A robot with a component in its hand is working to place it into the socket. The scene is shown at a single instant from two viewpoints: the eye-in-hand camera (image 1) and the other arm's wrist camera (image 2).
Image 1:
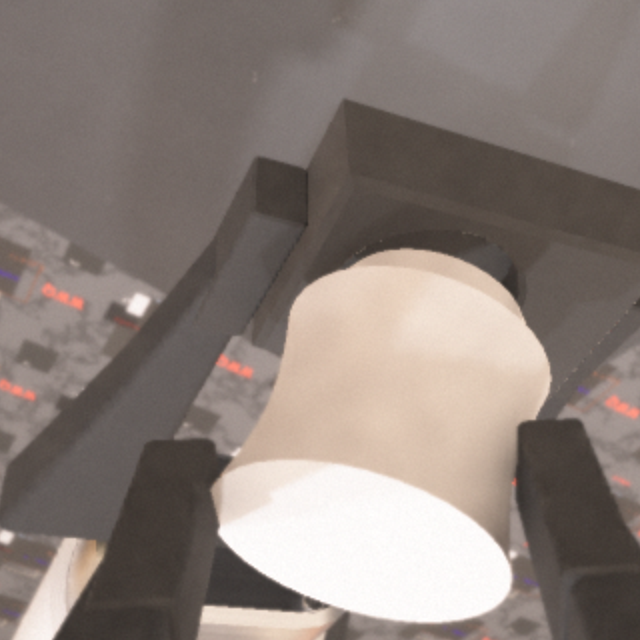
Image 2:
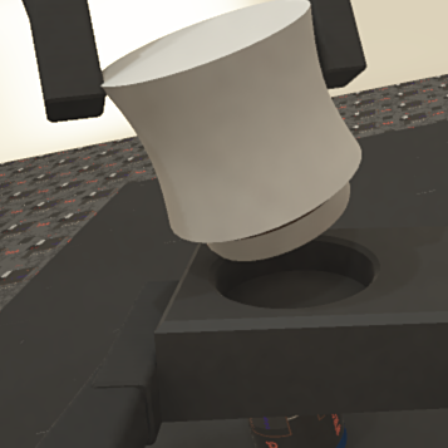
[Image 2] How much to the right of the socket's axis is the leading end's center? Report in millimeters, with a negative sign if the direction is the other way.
-2
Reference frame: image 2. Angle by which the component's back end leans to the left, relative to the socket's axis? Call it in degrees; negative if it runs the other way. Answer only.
+19
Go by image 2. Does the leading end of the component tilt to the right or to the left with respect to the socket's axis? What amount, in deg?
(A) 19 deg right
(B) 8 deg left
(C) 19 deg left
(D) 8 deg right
A
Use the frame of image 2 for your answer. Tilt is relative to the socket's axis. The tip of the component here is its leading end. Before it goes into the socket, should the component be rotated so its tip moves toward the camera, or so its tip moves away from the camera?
It should be rotated so its tip moves toward the camera.
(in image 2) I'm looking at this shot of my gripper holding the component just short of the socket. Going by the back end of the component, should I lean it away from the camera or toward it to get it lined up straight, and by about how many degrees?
Away from the camera, 8°
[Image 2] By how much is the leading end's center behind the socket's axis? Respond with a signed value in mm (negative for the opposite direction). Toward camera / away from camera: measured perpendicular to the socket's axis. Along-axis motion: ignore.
+6
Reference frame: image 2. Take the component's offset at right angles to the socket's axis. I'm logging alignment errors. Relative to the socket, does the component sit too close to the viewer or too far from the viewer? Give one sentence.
It sits too far from the viewer.
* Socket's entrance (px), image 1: (425, 301)
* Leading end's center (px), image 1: (431, 315)
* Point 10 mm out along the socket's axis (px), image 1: (432, 352)
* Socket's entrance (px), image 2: (295, 266)
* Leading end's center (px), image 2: (281, 215)
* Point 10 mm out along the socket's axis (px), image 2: (294, 217)
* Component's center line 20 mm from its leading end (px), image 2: (242, 126)
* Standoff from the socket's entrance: 8 mm
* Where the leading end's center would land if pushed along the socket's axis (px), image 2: (282, 254)
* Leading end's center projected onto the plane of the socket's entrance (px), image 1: (425, 274)
